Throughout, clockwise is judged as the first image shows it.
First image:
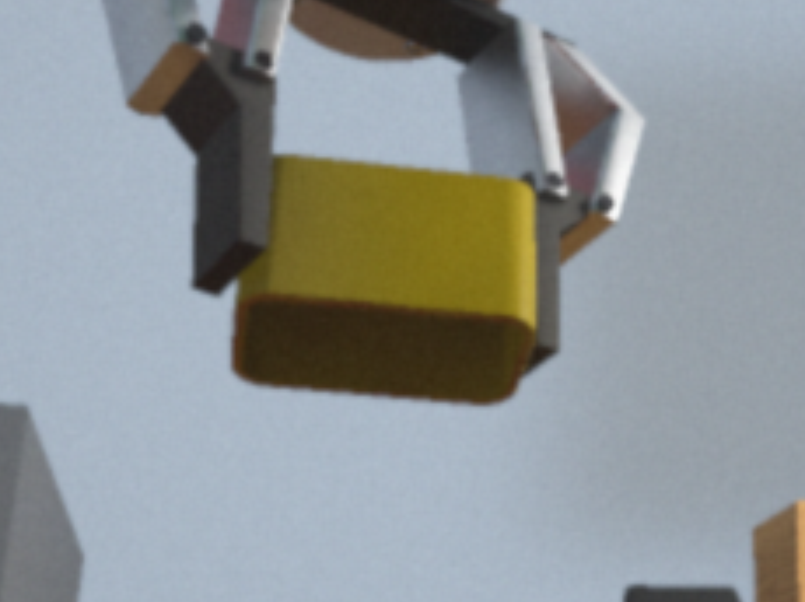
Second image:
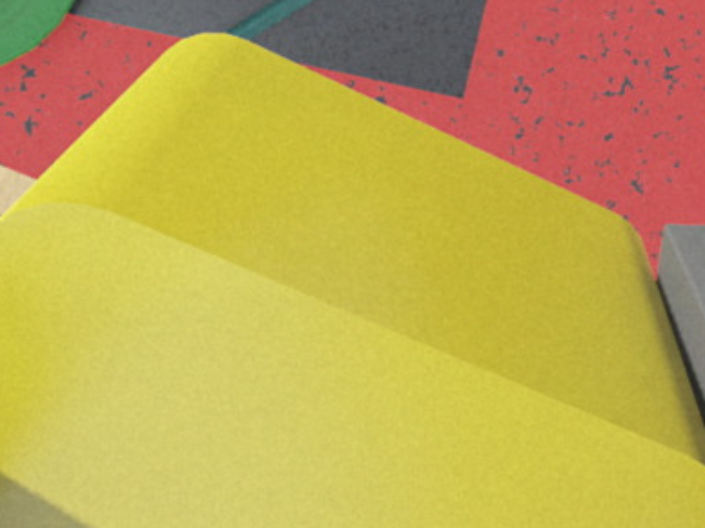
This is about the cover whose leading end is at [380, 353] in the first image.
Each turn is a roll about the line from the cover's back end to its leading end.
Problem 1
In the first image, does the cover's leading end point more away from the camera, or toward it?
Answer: toward

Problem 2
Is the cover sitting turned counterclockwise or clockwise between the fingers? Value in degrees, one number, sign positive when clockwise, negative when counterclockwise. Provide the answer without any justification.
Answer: -25

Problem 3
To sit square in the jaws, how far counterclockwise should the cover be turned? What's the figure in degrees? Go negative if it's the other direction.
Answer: -25

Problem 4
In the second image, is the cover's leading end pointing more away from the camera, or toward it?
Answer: away
